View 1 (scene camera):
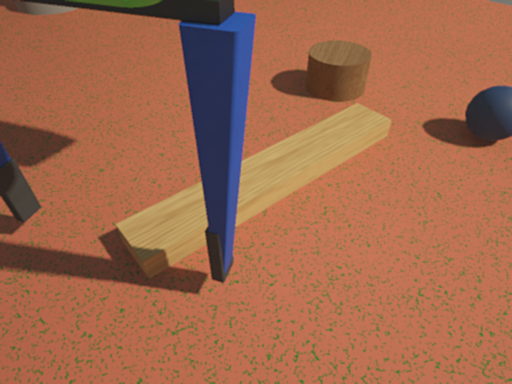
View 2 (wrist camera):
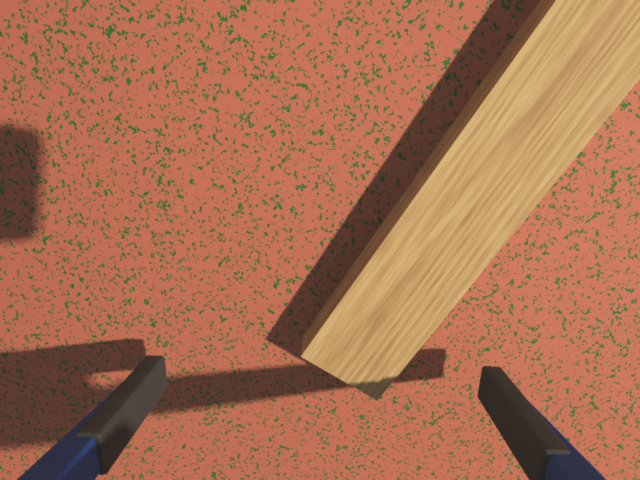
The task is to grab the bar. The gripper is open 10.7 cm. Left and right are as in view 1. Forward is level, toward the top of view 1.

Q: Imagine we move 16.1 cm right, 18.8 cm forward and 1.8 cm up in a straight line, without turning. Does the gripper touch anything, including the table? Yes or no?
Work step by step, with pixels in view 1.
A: Path of the gripper's tip: [118, 240] to [364, 53]
Height above the table: 1.3 cm to 3.1 cm
Nothing is in the way.
Answer: No
